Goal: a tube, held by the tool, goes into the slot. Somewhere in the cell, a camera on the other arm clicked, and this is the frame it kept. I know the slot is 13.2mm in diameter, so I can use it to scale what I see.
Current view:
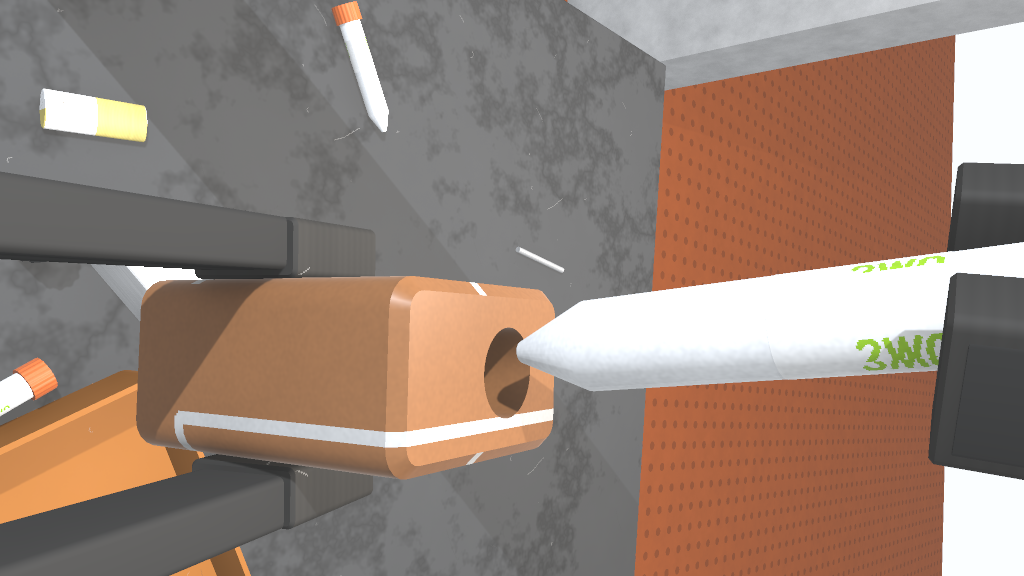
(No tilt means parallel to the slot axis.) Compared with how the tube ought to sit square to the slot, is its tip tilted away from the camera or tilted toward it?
Away from the camera

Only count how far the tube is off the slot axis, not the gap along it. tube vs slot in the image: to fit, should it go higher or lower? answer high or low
low

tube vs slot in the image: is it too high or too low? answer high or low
high

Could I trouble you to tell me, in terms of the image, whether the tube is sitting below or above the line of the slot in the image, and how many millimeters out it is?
Above, 3.0 mm

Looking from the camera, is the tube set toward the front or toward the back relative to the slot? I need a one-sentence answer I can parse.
It is set toward the front.

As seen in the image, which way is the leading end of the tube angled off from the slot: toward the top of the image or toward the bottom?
bottom

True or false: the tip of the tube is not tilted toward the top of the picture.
True
